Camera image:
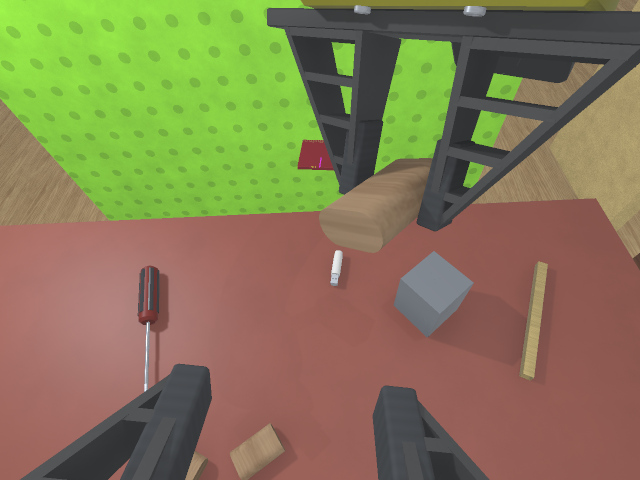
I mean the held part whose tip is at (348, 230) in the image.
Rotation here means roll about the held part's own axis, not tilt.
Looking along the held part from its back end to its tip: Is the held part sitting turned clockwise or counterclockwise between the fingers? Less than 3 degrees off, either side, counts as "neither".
clockwise
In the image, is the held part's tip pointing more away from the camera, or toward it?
toward
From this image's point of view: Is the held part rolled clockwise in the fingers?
no
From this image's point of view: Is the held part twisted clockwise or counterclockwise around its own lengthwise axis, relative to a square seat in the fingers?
counterclockwise
